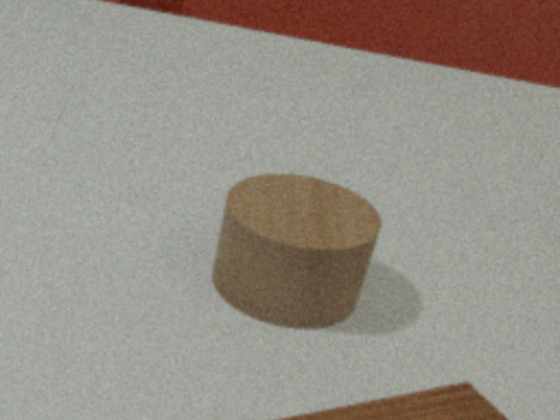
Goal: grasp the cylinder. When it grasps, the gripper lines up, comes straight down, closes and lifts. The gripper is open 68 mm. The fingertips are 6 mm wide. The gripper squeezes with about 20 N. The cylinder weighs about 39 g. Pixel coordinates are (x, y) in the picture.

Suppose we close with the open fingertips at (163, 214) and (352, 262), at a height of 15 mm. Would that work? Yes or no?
No
